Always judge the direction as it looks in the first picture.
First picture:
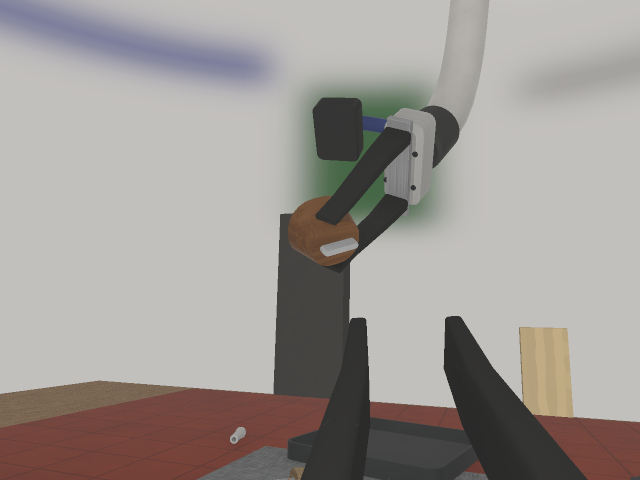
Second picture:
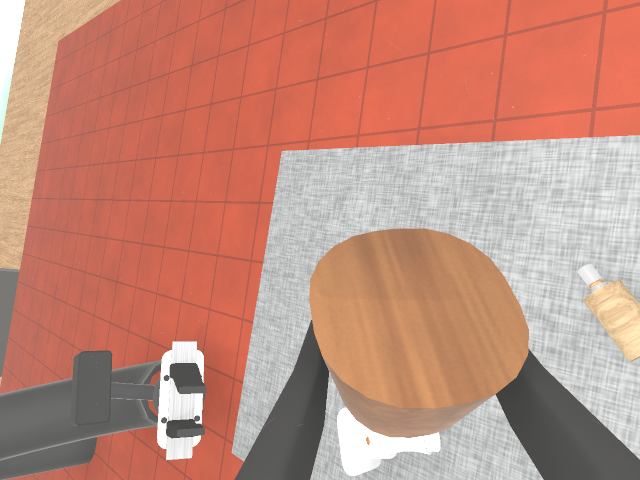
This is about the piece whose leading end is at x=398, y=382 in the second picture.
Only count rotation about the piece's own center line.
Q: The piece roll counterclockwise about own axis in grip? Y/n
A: no
